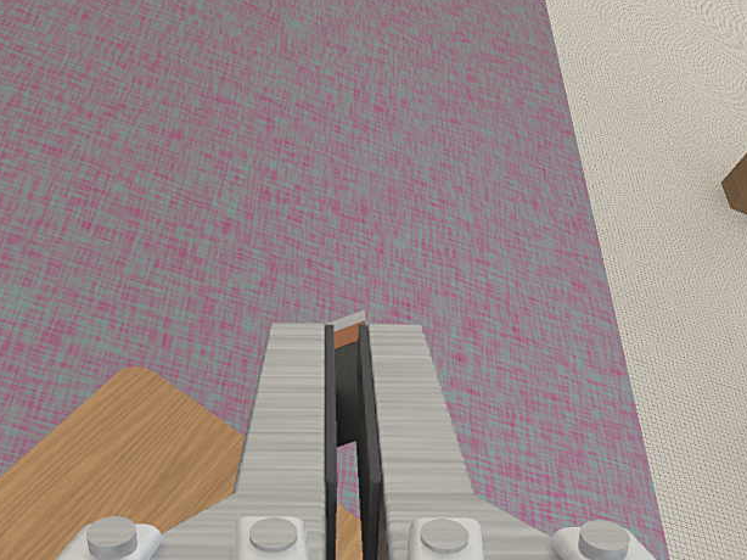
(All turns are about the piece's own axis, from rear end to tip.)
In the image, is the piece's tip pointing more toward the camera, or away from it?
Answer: Away
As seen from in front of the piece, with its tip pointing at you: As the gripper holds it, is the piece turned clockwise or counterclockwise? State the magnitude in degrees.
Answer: Clockwise, 23°
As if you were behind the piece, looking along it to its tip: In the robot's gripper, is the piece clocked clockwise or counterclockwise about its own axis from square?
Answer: Counterclockwise
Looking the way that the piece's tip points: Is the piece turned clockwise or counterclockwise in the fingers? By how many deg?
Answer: Counterclockwise, 23°
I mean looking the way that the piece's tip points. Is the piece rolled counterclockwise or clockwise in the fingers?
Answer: Counterclockwise
